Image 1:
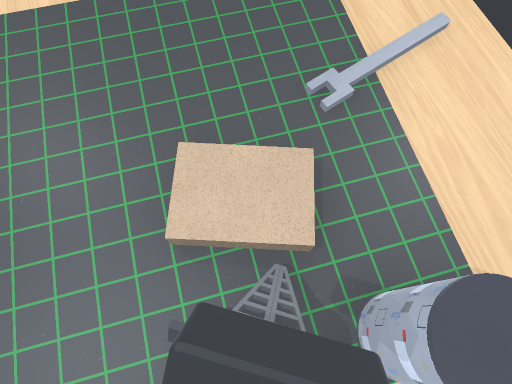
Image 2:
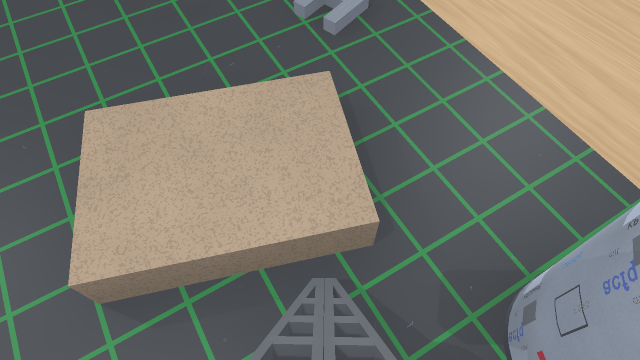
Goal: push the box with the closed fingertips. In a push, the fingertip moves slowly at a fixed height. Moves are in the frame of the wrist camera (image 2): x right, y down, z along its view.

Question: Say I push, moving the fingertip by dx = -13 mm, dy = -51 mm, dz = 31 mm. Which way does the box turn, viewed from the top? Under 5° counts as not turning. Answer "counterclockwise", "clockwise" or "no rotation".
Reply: counterclockwise

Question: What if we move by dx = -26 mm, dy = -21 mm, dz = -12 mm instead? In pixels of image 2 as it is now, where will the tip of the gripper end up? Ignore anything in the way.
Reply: [253, 238]

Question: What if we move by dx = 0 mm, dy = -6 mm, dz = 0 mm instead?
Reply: [324, 273]
